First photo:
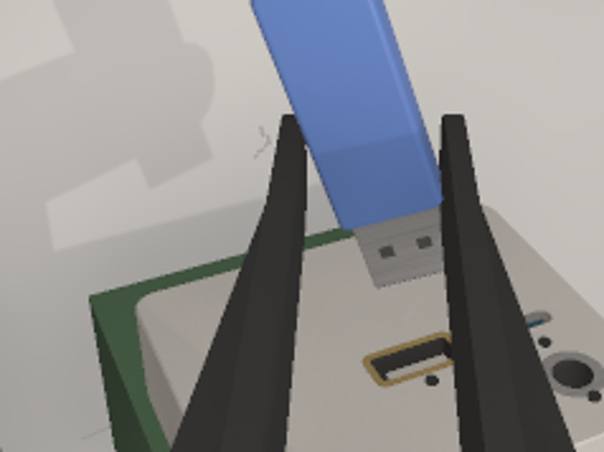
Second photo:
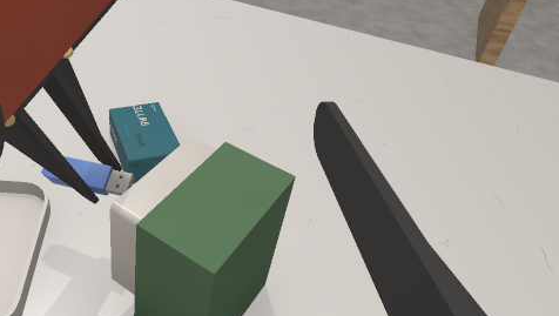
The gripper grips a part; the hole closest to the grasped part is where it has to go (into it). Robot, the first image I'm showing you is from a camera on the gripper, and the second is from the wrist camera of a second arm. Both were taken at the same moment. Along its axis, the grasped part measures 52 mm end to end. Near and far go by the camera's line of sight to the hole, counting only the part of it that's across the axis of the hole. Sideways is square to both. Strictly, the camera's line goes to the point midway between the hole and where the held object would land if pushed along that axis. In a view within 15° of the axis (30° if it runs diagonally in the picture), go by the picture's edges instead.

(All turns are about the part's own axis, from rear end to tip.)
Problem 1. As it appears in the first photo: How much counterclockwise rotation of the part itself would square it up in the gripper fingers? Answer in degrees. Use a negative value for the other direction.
0
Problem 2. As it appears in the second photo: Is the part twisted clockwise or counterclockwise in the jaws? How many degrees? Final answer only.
0°
